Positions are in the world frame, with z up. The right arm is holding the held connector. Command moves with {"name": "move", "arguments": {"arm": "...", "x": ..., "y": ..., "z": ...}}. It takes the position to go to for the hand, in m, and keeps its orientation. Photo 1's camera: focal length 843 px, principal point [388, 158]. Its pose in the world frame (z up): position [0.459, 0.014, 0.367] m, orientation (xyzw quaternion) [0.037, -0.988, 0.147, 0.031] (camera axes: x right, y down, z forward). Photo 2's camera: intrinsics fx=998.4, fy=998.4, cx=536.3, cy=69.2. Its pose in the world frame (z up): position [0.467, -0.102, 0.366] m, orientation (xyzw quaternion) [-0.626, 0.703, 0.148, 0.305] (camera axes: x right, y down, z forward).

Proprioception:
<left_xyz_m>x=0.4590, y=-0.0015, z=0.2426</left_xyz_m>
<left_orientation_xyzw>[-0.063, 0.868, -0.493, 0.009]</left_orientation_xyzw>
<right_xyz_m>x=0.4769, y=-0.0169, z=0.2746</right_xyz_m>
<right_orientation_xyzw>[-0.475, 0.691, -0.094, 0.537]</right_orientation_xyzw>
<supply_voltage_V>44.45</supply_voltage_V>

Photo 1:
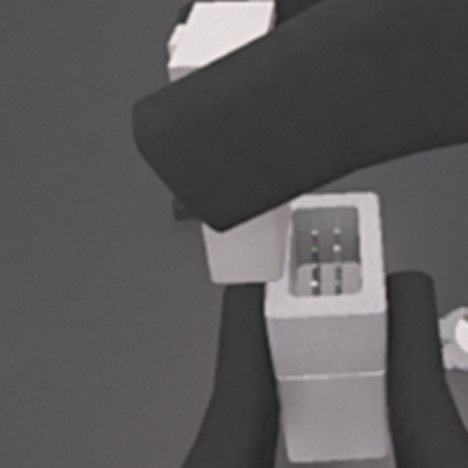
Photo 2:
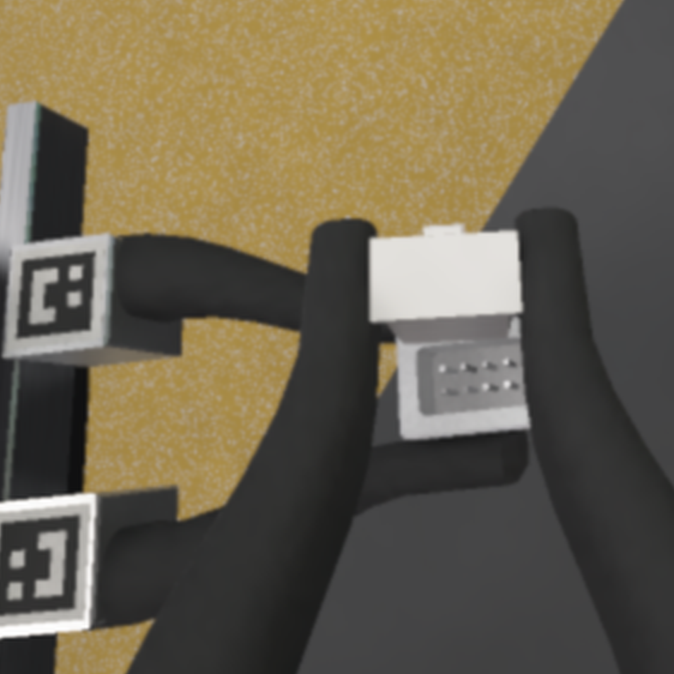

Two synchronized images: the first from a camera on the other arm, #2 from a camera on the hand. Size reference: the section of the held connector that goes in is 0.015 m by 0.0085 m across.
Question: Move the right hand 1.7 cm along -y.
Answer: {"name": "move", "arguments": {"arm": "right", "x": 0.4769, "y": -0.0339, "z": 0.2746}}
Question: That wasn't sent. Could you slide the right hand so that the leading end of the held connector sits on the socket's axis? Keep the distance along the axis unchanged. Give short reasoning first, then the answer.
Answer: Now at x=0.4769, y=-0.0169, z=0.2746
Move by x=-0.0086, y=-0.0023, z=-0.0004
x: 0.4769 - 0.0086 = 0.4683
y: -0.0169 - 0.0023 = -0.0192
z: 0.2746 - 0.0004 = 0.2742
Final answer: {"name": "move", "arguments": {"arm": "right", "x": 0.4683, "y": -0.0192, "z": 0.2742}}
